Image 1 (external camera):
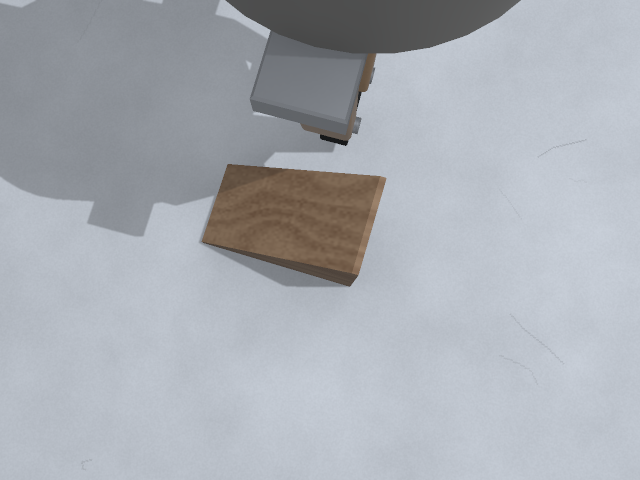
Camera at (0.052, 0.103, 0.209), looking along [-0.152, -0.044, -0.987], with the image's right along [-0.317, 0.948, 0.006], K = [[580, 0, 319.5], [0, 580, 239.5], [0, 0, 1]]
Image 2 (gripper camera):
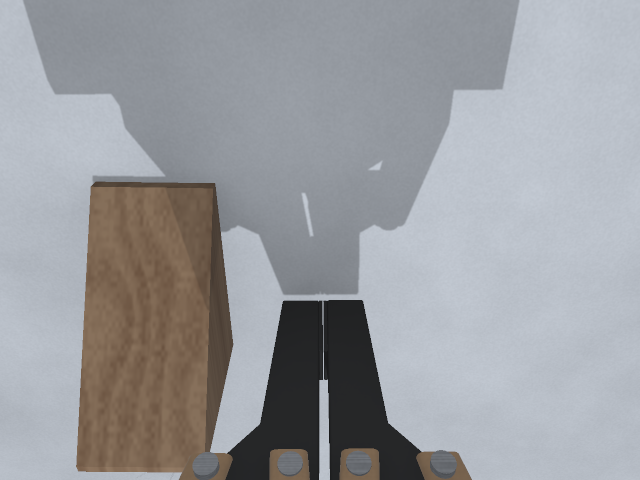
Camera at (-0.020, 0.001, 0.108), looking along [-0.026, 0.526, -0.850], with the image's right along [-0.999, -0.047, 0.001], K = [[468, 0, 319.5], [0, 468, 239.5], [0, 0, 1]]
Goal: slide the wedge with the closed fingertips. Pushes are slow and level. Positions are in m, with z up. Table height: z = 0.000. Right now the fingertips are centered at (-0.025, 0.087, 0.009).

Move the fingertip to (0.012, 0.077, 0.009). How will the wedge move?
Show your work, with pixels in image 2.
The push goes from (323, 314) to (182, 280).
In image 2, it goes mostly left.
The center of mass is at (161, 329). Projected to the push's height, it's at (167, 315).
The push's line passes above the center of mass.
Pushing left, above the center of mass, turns it counterclockwise.
Answer: It slides, and turns counterclockwise by about 30° (seen from above).

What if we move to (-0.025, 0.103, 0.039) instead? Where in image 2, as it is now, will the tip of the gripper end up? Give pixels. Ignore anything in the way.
(320, 449)
